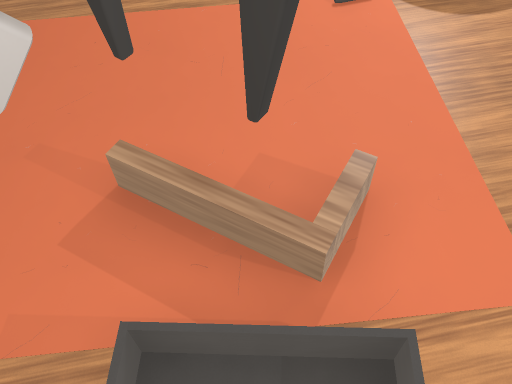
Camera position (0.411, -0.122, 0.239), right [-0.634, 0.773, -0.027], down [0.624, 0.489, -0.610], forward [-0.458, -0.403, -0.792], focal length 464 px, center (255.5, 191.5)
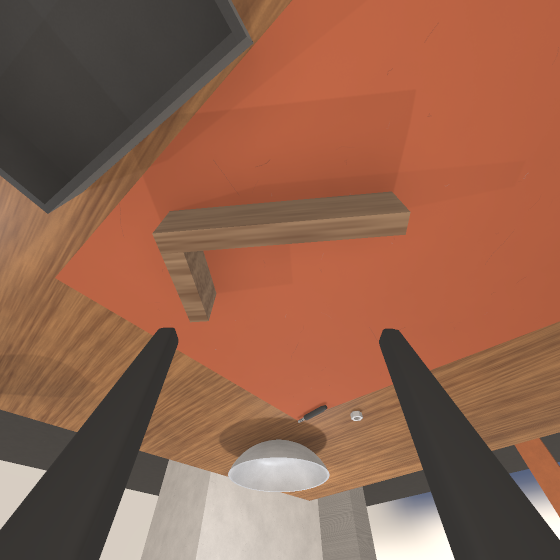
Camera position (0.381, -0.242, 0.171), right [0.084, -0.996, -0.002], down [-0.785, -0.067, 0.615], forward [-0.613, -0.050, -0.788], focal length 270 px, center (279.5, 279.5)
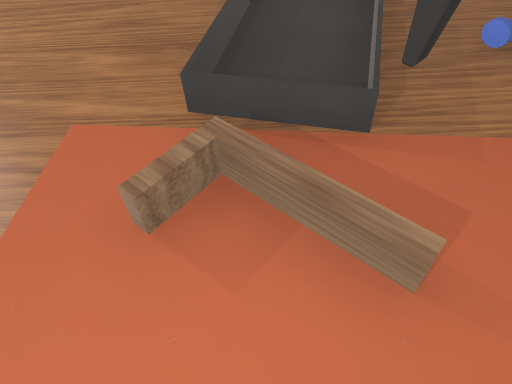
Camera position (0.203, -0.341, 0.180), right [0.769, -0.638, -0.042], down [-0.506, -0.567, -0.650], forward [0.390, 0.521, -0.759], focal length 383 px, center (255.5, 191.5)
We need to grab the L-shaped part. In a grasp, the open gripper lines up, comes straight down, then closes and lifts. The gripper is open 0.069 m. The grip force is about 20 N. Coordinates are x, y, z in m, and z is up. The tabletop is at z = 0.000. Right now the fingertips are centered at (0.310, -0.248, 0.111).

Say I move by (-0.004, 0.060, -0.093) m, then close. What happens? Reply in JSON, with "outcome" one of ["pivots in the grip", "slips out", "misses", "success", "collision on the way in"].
{"outcome": "collision on the way in"}
